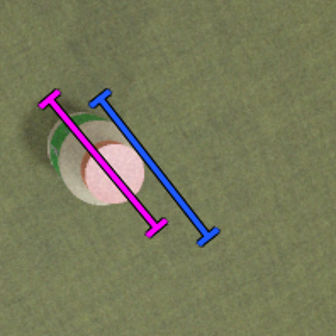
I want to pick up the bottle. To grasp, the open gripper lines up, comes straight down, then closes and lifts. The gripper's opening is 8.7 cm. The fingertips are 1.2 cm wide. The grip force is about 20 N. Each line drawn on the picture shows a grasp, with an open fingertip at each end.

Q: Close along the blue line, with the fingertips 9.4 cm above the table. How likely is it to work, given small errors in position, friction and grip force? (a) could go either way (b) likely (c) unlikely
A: c
